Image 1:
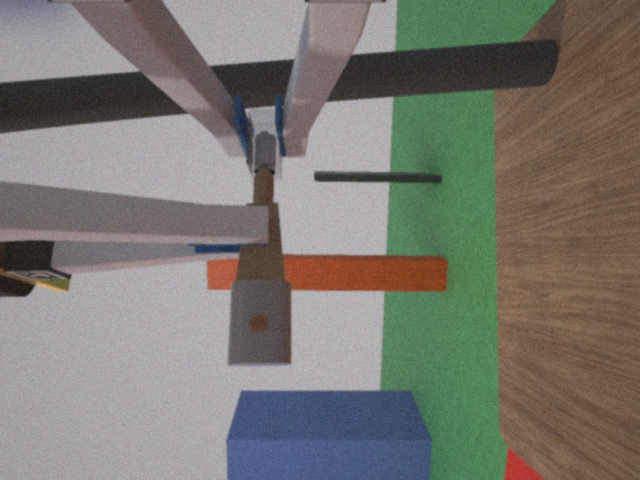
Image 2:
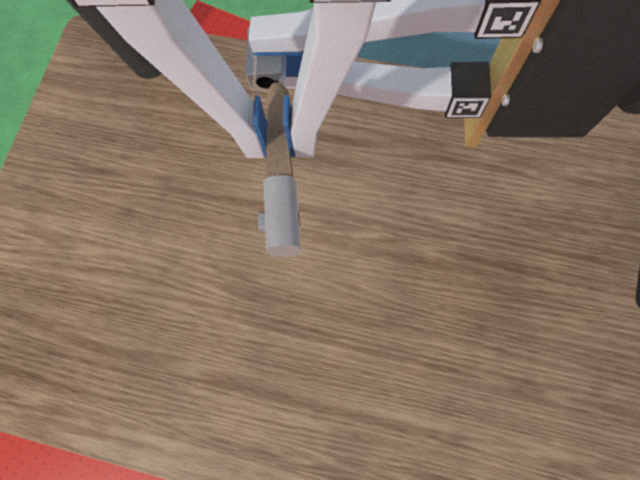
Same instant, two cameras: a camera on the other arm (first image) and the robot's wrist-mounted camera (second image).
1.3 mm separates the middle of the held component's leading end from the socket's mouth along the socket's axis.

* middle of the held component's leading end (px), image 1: (264, 170)
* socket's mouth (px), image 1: (264, 172)
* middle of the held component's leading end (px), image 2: (276, 85)
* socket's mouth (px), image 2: (265, 82)
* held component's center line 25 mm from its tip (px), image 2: (278, 141)
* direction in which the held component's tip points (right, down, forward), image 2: [-0.07, -0.97, 0.24]
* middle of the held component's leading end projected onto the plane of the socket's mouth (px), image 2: (276, 82)
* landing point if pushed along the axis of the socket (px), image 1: (264, 167)
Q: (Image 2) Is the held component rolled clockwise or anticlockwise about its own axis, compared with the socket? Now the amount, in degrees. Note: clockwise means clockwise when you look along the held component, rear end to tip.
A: 3° clockwise
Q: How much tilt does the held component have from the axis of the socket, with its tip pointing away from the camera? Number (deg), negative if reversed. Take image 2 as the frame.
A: 0
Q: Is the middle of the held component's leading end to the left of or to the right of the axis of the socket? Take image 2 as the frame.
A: right
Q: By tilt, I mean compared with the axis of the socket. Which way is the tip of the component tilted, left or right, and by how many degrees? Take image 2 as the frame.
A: Left, 4 degrees
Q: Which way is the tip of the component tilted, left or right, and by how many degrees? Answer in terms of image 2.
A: Left, 4 degrees
